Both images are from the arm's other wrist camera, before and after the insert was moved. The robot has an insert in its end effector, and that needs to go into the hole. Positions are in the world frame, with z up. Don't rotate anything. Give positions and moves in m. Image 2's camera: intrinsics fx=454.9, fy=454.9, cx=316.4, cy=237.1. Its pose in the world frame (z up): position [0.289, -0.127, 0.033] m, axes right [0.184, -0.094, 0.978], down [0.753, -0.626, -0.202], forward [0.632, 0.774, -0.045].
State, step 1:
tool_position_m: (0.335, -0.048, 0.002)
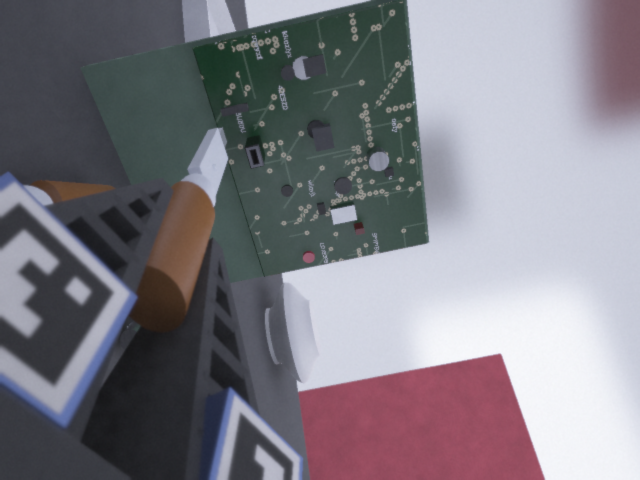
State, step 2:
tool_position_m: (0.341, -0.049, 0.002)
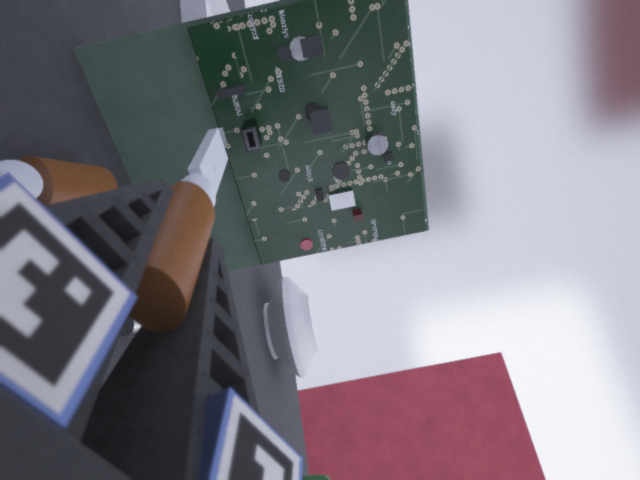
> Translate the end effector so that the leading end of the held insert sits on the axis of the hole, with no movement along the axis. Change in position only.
(0.005, -0.001, 0.008)
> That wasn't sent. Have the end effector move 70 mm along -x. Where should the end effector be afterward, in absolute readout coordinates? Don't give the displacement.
(0.271, -0.049, 0.002)
